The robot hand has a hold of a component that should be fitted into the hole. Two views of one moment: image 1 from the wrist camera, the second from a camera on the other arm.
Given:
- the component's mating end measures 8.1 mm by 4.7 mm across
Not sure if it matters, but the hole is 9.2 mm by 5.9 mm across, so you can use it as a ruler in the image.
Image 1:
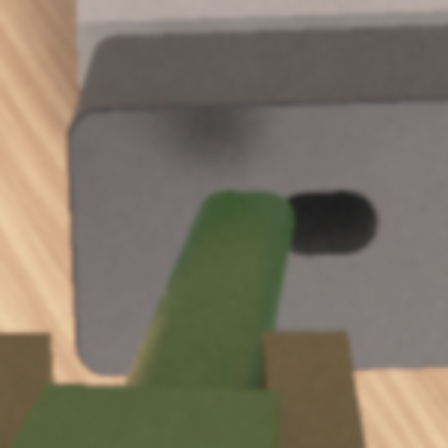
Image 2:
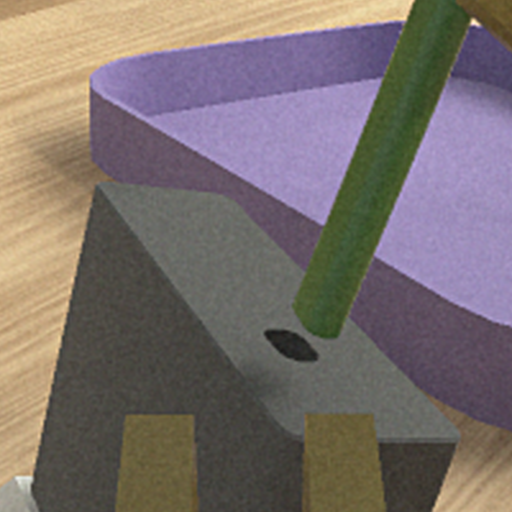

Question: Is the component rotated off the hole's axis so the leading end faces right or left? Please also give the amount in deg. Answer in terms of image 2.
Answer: 5 deg left

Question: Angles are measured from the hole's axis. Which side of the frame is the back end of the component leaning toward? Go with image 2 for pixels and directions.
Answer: Right

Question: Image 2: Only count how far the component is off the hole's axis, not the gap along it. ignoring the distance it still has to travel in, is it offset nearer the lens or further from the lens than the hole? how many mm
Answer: nearer the lens, 7.6 mm

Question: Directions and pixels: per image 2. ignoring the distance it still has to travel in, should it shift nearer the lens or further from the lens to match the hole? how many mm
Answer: further from the lens, 7.6 mm

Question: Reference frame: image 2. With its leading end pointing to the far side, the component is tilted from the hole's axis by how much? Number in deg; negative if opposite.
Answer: 6

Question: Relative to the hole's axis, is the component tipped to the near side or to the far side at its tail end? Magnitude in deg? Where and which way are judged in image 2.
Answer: 6 deg to the near side

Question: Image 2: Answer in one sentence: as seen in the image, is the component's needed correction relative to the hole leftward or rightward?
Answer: Its needed correction is leftward.

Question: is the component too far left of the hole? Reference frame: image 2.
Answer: no

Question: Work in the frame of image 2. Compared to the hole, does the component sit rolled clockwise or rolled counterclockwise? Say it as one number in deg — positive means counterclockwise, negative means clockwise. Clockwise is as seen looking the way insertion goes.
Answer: -1
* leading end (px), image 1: [245, 218]
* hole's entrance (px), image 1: [326, 223]
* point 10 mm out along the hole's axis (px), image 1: [339, 251]
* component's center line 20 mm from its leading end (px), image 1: [224, 289]
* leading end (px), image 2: [315, 319]
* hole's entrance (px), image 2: [291, 345]
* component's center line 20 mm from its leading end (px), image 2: [376, 172]
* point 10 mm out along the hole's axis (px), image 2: [312, 273]
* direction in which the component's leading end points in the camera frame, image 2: [-0.31, 0.84, 0.45]
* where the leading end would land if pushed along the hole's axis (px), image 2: [299, 373]
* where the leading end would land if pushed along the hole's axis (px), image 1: [240, 199]
